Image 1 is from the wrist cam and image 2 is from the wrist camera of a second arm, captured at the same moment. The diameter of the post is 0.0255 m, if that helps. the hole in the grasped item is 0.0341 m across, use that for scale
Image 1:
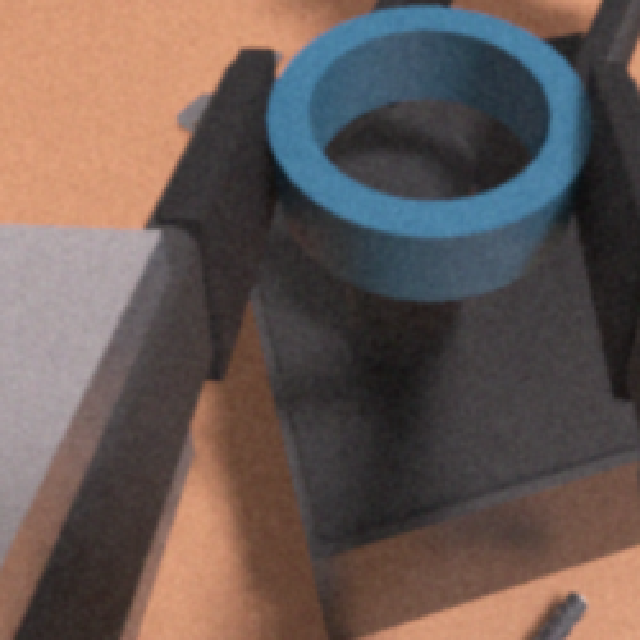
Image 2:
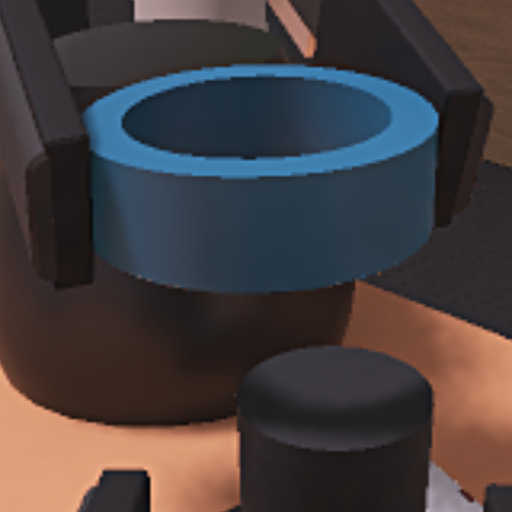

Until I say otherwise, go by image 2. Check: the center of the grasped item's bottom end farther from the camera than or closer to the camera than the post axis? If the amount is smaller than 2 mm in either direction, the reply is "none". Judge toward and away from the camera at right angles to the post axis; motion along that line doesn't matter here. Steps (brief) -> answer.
Image 2: lower end at (259, 217), post at (335, 394)
Image 1: lower end at (426, 176), post at (406, 166)
Let g be the gap along the axis, d the offset away from image 2's camera, and s the offset to the right in image 2
s ≈ -9.6 mm
In image 2 it looks 23.5 mm out along the axis: 0.85 g + 0.53 d + 0.02 s = 23.5
In image 1 it looks -1.5 mm out along the axis: 0.66 g - 0.69 d + 0.28 s = -1.5
Solving: g = 18.1 mm, d = 15.6 mm
Answer: farther
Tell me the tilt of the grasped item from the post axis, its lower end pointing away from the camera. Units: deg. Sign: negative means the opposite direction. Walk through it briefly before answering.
If it were straight, the grasped item would be seen about 67° from end-on
It's seen about 67° from end-on
Its top leans 67 - 67 = 0°
Answer: 0
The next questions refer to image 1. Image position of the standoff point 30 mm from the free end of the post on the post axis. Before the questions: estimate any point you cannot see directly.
(408, 38)
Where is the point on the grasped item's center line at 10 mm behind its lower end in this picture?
(428, 131)
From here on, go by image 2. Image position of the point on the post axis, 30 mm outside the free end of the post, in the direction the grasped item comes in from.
(338, 177)
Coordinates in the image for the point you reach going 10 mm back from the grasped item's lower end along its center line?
(257, 147)
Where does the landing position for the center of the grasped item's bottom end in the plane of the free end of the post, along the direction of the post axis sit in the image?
(262, 336)
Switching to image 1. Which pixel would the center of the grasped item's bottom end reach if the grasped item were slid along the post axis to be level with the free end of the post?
(423, 247)
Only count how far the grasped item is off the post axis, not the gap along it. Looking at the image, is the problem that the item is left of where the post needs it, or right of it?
It's right of it.
